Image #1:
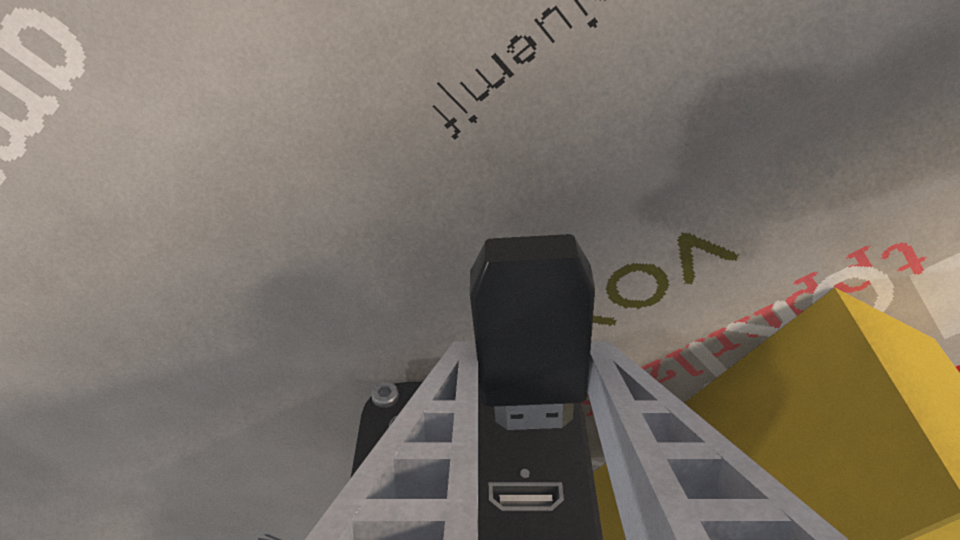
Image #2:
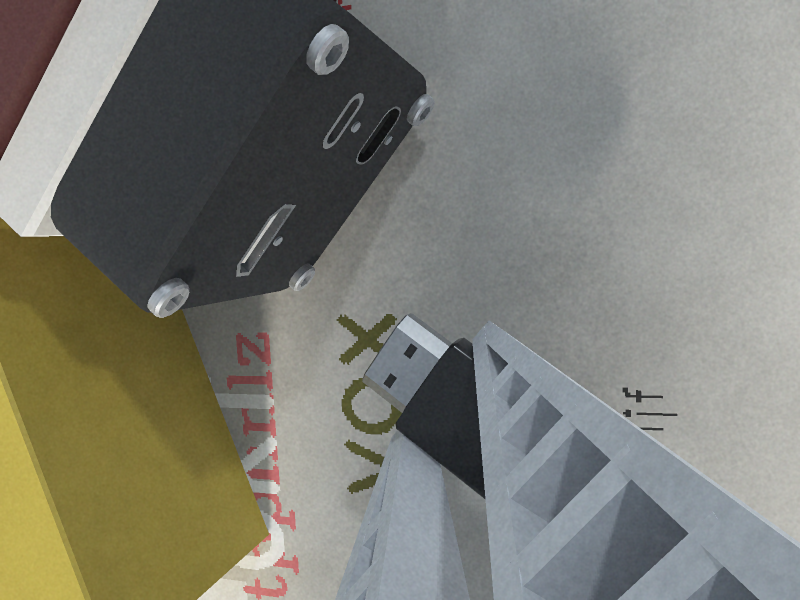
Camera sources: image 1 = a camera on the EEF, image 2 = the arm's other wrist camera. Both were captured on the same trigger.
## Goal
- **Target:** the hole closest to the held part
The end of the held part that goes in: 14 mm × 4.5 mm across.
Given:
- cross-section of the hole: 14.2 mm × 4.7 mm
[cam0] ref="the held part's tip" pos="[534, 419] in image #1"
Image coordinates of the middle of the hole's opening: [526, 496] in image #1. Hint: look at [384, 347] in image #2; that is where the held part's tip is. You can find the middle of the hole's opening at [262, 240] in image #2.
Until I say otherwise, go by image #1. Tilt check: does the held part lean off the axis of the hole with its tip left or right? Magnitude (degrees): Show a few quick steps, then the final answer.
Tip at [534, 419]
30 mm back along its center line: [531, 303]
If it were straight, that would be at [545, 302]
The difference has a component of 14.1 px left
At about 6.71 px/mm, that's 14.1 / 6.71 = 2.1 mm
Its tail end leans asin(2.1 / 30) = 4° that way, so its tip points right
So: Right, 4°
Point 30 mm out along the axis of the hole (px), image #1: [534, 413]
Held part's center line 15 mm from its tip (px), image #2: [456, 403]
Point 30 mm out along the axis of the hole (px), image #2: [391, 354]
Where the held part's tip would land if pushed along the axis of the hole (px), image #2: [262, 241]
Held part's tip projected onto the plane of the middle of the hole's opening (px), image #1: [526, 496]
